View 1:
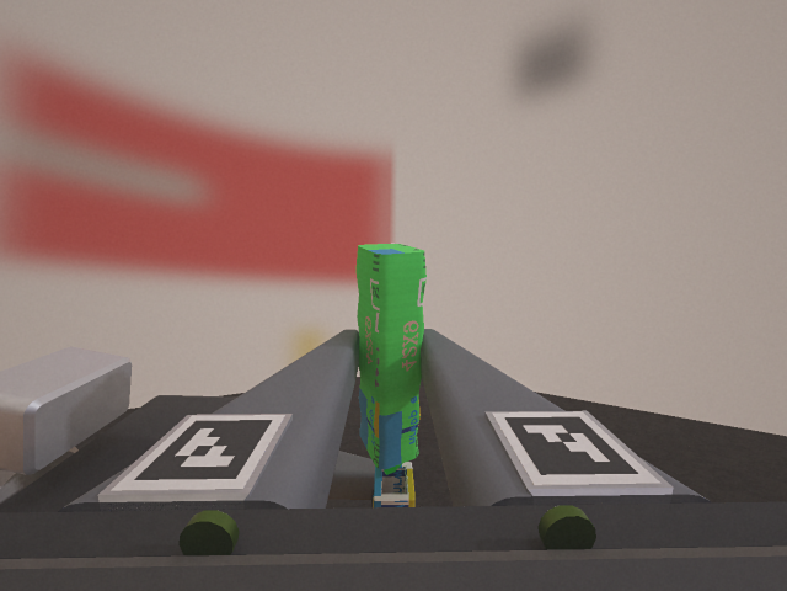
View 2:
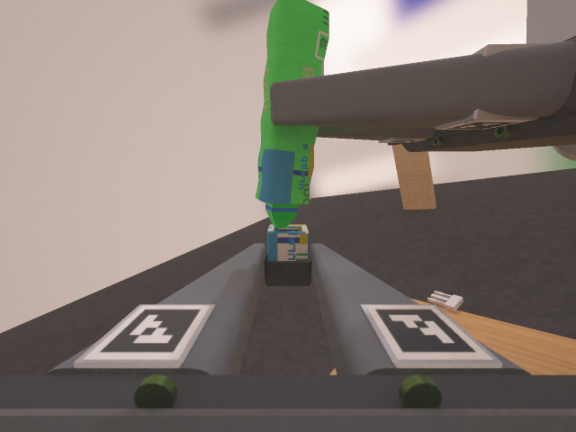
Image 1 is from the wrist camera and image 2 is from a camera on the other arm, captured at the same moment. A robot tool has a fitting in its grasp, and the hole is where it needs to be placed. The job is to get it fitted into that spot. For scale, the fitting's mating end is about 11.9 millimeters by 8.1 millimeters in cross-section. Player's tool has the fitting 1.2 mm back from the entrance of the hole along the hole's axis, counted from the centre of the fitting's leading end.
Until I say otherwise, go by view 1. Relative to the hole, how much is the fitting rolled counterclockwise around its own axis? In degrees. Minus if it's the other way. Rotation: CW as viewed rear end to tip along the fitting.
24
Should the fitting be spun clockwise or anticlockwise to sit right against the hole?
clockwise
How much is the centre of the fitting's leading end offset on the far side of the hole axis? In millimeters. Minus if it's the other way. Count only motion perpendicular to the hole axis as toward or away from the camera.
3.6
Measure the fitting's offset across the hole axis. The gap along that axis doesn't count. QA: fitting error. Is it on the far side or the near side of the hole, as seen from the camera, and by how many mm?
Far side, 3.6 mm
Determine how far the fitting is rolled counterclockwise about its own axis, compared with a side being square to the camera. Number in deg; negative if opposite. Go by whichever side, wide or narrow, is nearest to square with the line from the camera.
25
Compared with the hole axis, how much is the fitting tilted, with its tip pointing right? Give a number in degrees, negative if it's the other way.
-1
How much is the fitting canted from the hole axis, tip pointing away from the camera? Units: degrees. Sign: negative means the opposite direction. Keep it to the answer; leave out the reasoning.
6
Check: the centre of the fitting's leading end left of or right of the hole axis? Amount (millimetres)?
Left, 2.3 mm
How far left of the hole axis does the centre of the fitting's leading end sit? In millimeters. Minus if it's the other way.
2.3
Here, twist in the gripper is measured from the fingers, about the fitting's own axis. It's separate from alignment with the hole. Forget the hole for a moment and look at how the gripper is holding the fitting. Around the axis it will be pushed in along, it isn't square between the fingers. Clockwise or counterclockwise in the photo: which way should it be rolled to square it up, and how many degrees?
clockwise, 24 degrees
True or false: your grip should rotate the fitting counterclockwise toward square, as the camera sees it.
False
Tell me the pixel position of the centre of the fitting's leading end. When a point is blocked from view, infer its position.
(387, 468)
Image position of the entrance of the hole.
(393, 478)
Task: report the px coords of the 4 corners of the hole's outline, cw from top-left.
(382, 466), (405, 465), (407, 493), (381, 493)
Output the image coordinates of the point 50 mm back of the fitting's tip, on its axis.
(388, 344)
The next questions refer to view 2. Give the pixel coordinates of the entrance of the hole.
(288, 228)
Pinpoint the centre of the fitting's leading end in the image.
(279, 227)
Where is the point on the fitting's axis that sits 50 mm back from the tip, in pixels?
(291, 104)
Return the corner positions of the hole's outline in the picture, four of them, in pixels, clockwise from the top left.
(274, 225), (301, 225), (302, 231), (273, 231)
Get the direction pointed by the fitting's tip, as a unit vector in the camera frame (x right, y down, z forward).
[-0.10, 0.97, 0.21]
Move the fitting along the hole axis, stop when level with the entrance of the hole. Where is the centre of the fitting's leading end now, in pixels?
(279, 229)
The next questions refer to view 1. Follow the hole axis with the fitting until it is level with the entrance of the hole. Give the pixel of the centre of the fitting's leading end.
(387, 471)
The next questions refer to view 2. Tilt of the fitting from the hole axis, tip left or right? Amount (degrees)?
Left, 6°
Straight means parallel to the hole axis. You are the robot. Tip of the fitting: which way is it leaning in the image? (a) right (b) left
b
